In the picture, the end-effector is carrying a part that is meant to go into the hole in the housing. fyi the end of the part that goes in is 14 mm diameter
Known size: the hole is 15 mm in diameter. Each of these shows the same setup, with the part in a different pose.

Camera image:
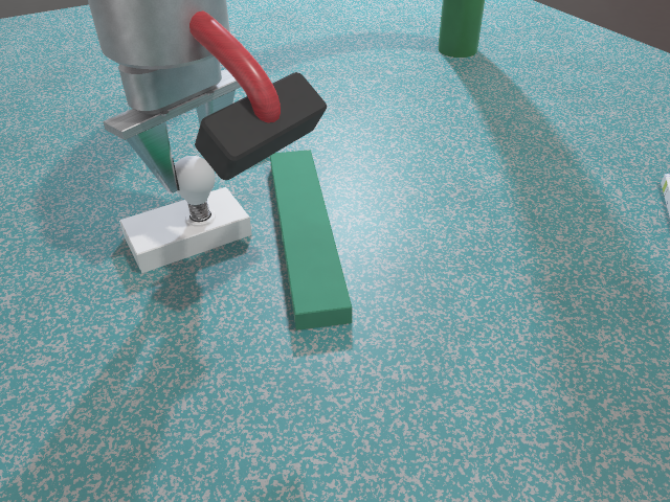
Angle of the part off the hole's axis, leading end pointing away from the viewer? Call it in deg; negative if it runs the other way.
0.0

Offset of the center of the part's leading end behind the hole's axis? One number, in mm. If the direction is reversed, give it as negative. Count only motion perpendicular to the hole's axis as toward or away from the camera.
0

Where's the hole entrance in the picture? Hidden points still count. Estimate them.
(200, 215)

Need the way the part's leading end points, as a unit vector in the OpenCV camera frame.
[0.00, 0.76, 0.65]

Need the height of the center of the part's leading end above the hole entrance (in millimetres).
0 mm

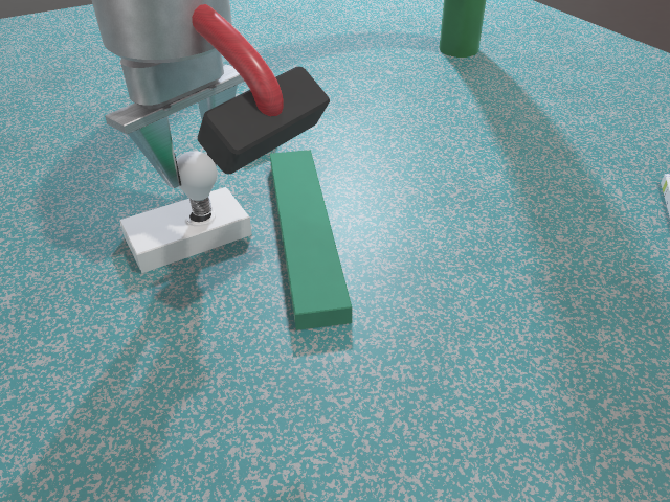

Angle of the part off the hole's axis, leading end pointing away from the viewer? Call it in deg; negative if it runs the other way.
0.0

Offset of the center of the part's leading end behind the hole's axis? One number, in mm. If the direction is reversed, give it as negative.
+1

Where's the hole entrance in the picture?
(200, 215)

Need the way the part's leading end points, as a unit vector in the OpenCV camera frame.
[0.00, 0.76, 0.65]

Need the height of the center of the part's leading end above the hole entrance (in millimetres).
3 mm

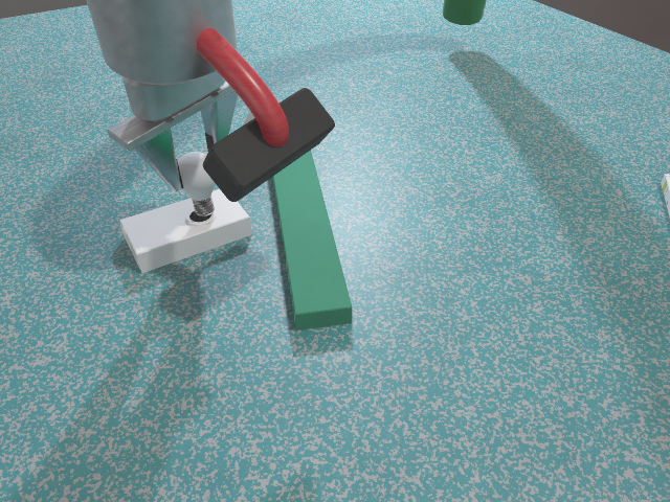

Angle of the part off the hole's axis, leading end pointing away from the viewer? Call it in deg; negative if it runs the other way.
+1.5

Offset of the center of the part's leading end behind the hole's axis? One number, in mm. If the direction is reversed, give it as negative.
+1

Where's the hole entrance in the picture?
(200, 215)

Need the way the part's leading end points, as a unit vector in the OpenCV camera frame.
[0.03, 0.74, 0.68]

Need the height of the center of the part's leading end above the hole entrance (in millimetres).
2 mm

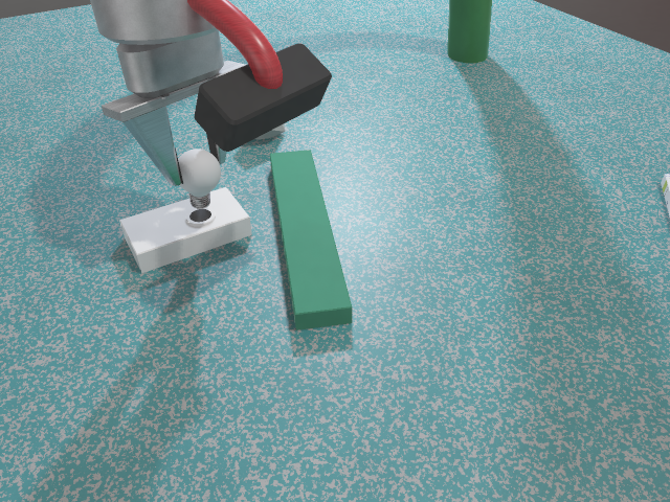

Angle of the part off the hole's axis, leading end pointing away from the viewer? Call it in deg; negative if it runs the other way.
+18.0

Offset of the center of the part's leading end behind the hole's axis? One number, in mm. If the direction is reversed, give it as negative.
-2

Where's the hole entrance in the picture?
(200, 215)

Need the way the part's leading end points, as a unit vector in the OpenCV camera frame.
[-0.14, 0.54, 0.83]

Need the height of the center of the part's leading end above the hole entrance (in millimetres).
13 mm

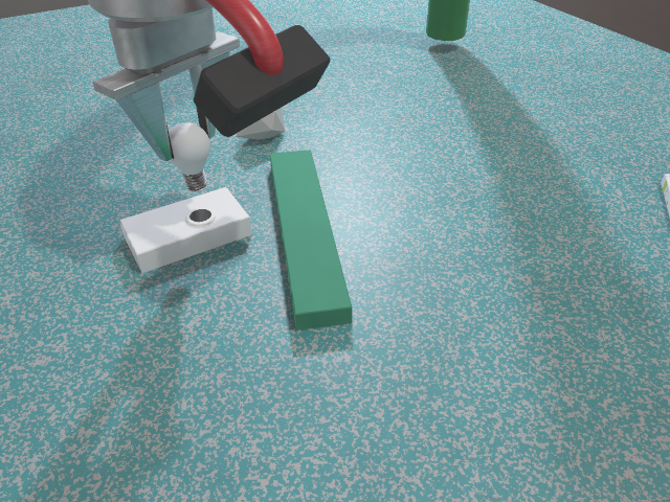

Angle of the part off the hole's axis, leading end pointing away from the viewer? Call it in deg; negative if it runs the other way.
0.0

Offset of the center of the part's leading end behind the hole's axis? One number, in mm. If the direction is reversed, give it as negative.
-1

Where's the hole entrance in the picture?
(200, 215)

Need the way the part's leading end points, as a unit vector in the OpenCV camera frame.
[0.04, 0.75, 0.66]

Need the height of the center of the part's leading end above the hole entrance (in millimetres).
25 mm

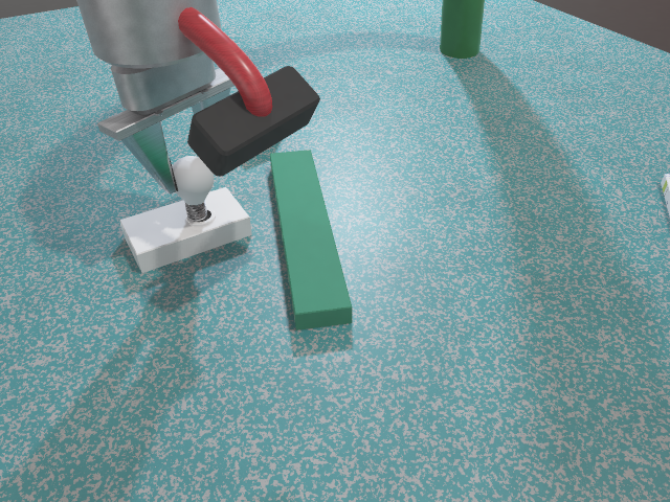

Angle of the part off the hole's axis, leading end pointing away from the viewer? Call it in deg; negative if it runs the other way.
+1.2

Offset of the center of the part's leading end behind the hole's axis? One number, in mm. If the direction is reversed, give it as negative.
-1

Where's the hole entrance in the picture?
(200, 215)

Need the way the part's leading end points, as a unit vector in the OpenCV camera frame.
[-0.04, 0.75, 0.66]

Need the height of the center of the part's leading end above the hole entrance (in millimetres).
1 mm

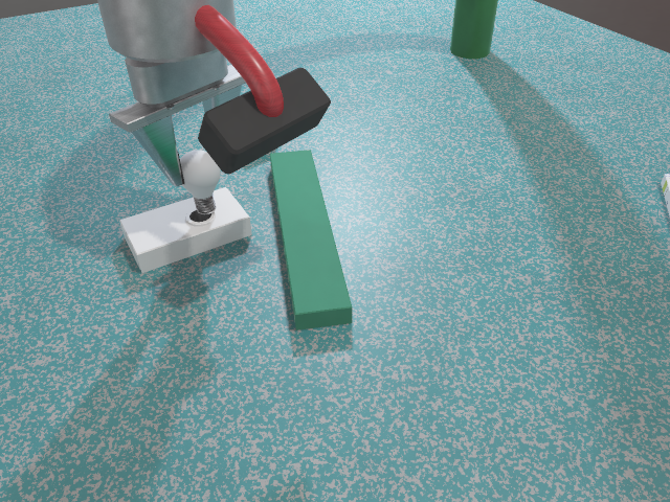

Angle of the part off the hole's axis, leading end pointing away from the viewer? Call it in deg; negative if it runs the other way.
+0.8

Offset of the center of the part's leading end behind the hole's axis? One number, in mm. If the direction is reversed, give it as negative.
+3

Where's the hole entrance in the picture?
(200, 215)

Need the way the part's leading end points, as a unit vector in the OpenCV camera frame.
[0.02, 0.75, 0.66]

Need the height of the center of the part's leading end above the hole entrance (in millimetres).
2 mm

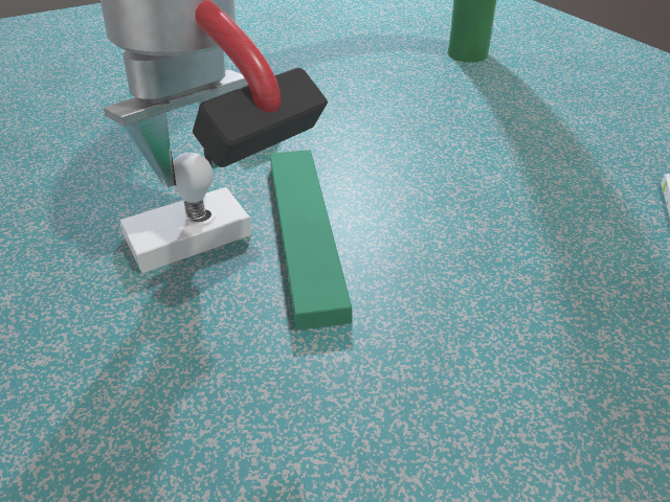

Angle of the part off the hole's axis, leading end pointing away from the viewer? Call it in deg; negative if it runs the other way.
-3.3

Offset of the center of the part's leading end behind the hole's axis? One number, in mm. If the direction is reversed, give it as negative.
-2

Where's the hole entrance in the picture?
(200, 215)

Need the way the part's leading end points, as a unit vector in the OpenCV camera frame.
[-0.03, 0.80, 0.59]

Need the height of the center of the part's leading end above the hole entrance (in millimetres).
3 mm
